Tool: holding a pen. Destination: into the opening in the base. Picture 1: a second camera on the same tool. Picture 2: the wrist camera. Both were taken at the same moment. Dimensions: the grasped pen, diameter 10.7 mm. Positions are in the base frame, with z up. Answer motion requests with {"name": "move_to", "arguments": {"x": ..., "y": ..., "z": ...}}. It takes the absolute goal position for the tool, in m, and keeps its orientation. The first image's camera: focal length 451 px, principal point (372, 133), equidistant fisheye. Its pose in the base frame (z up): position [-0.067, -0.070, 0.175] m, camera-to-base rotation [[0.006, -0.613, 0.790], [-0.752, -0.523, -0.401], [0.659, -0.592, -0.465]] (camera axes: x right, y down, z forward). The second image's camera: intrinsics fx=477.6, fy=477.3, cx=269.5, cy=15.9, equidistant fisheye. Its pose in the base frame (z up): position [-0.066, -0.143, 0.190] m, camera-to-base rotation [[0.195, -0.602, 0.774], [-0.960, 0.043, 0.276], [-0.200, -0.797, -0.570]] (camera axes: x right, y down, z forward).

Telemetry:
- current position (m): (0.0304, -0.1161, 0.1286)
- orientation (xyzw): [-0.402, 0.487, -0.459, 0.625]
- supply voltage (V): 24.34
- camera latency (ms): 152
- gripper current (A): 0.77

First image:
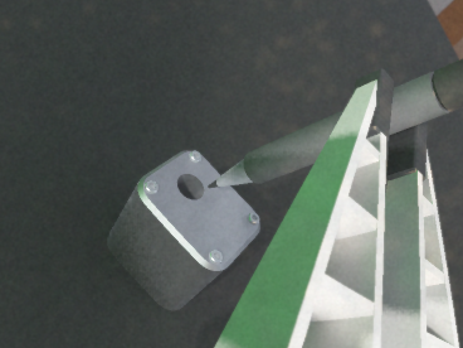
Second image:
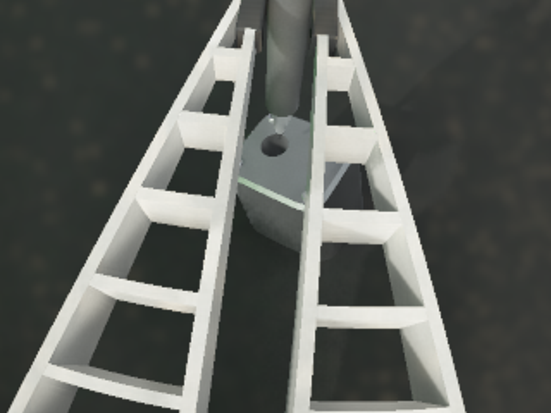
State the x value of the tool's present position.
0.0304
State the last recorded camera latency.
152 ms
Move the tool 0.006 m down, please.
{"name": "move_to", "arguments": {"x": 0.0304, "y": -0.1161, "z": 0.1226}}
